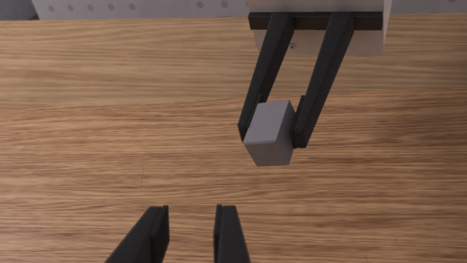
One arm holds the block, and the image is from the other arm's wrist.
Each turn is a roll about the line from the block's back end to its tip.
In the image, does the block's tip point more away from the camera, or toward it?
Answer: Toward
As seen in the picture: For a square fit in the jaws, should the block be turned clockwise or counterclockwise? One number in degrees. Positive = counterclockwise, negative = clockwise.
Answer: -13
